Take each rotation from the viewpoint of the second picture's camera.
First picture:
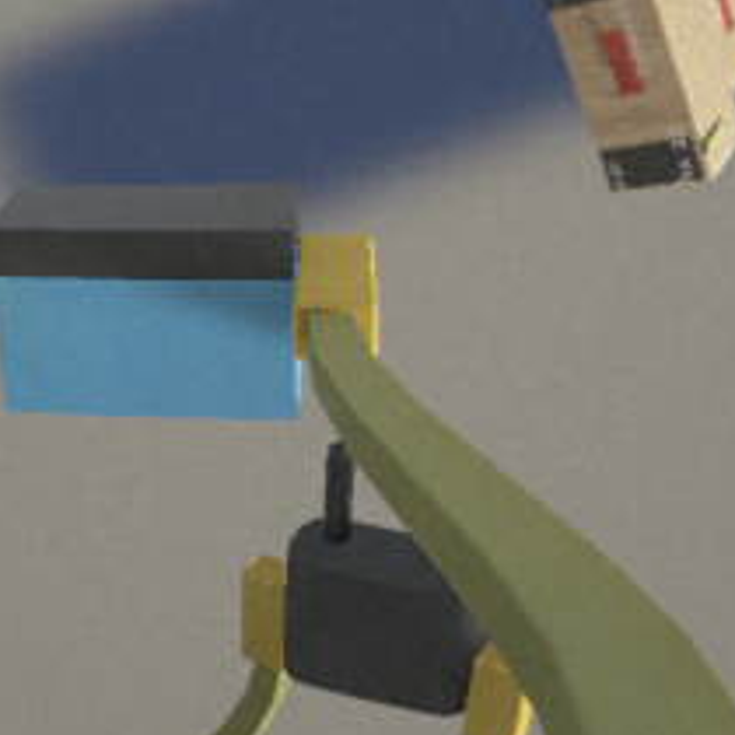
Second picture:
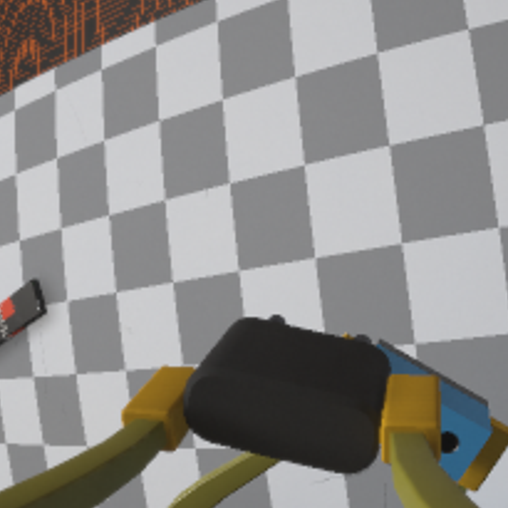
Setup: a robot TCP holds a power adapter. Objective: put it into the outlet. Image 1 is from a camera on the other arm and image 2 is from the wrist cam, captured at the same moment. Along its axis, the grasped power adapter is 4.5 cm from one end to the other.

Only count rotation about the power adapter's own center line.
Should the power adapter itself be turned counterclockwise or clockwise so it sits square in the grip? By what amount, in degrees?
counterclockwise, 12°
